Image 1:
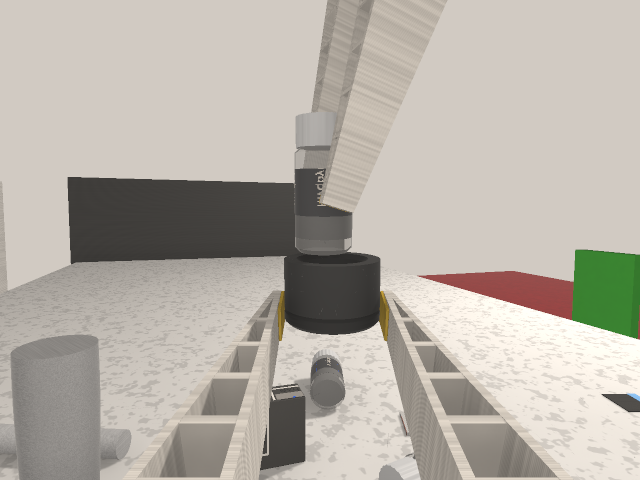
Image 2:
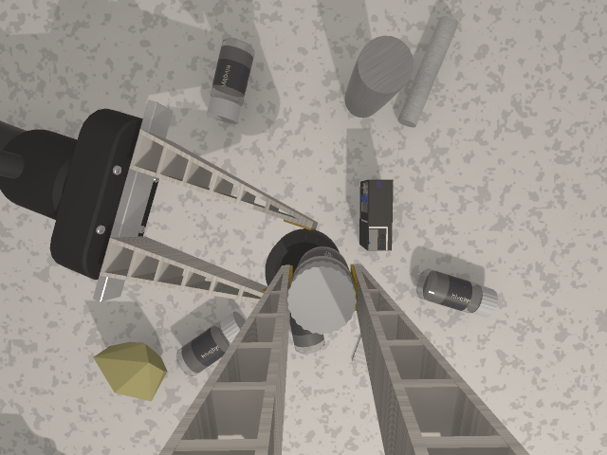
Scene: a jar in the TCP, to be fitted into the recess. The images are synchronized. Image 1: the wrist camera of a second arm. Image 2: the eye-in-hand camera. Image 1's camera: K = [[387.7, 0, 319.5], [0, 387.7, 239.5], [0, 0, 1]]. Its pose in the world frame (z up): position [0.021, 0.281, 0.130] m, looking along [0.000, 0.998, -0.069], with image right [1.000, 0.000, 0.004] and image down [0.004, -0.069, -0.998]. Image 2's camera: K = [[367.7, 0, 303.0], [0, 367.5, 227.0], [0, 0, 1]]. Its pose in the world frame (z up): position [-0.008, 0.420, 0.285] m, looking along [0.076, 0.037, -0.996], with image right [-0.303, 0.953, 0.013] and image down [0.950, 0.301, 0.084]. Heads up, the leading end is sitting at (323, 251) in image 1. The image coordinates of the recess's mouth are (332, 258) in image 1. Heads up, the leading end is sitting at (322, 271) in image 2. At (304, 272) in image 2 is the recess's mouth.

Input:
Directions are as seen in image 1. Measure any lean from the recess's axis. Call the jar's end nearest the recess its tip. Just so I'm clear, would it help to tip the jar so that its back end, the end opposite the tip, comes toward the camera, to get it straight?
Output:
No
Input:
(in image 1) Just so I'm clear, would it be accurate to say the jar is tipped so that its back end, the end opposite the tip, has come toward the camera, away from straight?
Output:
Yes
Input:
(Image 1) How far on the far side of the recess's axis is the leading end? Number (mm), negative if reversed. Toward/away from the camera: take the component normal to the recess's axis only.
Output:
7.8
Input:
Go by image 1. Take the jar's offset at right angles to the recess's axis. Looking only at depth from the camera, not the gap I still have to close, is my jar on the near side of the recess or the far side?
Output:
It's on the far side.
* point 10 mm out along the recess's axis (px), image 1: (332, 232)
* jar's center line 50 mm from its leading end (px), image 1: (323, 126)
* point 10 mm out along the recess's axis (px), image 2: (304, 276)
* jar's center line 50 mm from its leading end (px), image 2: (321, 297)
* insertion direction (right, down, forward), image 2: [0.02, -0.07, 1.00]
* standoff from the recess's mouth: 1.7 mm
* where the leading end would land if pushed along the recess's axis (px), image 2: (322, 270)
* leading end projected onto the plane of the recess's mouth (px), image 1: (323, 255)
